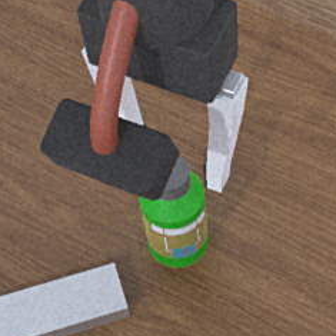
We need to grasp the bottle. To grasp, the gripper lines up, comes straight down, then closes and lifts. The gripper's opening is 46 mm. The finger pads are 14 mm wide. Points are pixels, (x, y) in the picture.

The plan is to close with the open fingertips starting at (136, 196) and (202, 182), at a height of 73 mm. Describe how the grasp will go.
It's held firmly, and lifts cleanly.
